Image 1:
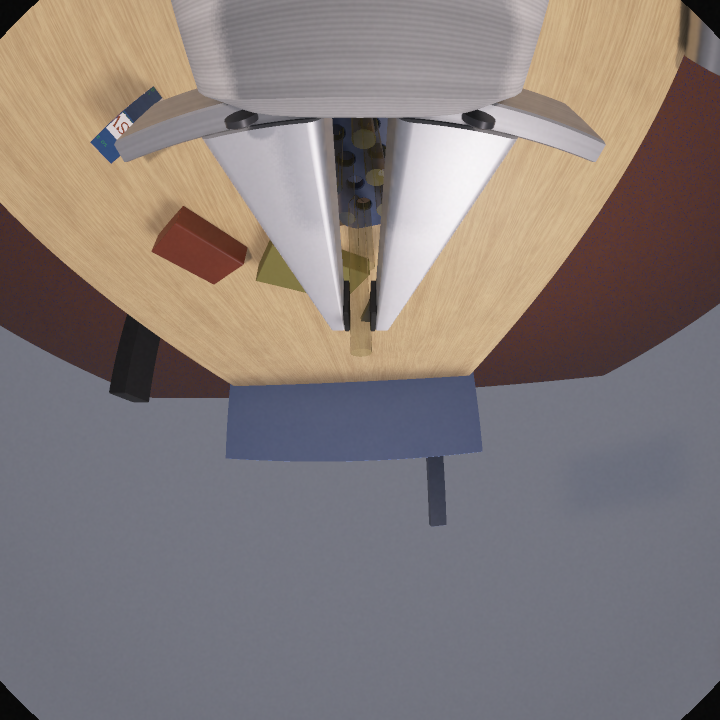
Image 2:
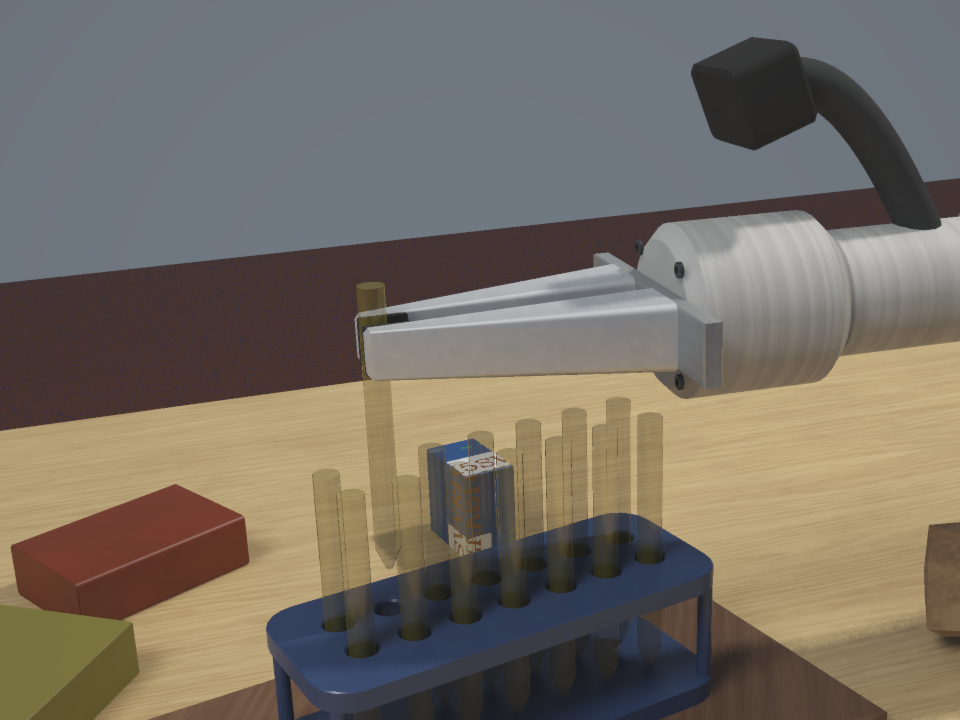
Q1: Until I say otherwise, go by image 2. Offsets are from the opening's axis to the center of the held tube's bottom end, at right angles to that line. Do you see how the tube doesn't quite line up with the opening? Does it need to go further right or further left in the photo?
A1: It needs to go further left.
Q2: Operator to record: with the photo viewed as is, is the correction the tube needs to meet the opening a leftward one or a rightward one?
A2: Leftward
